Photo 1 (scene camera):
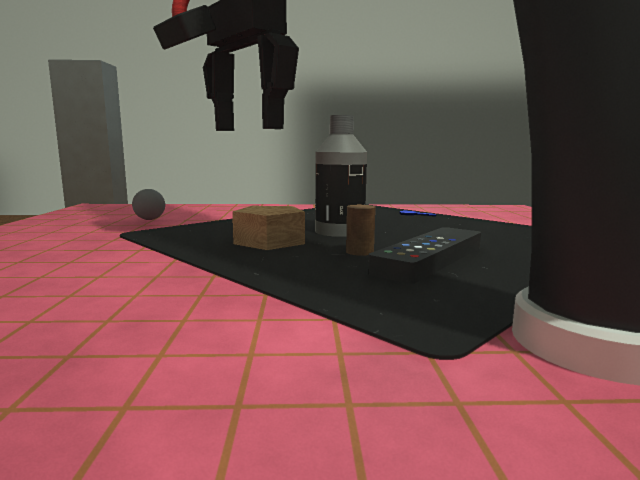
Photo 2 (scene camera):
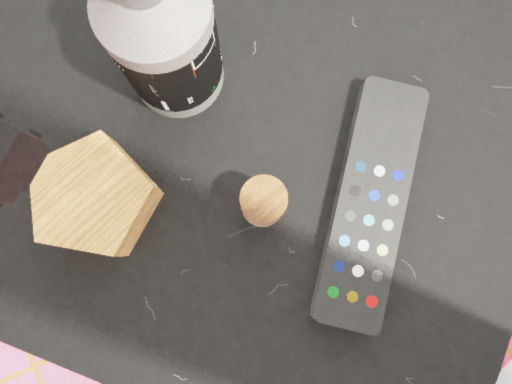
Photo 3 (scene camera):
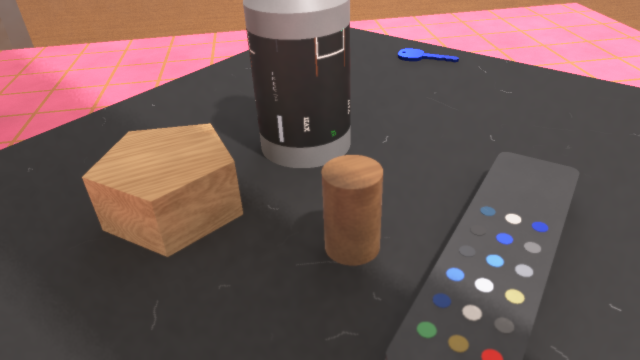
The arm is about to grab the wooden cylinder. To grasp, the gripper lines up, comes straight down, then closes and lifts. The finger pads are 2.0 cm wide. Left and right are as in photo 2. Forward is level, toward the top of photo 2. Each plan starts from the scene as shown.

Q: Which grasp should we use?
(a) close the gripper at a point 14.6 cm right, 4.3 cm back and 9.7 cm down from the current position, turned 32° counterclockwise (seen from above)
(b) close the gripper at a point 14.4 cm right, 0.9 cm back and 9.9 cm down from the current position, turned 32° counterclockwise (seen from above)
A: (a)

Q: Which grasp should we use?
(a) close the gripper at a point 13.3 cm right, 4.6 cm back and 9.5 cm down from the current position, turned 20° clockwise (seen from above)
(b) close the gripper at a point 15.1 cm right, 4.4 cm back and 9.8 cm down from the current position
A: (b)

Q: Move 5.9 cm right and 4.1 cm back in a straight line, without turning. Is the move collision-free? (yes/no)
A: yes

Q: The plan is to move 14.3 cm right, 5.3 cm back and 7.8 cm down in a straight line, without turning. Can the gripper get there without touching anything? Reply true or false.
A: true
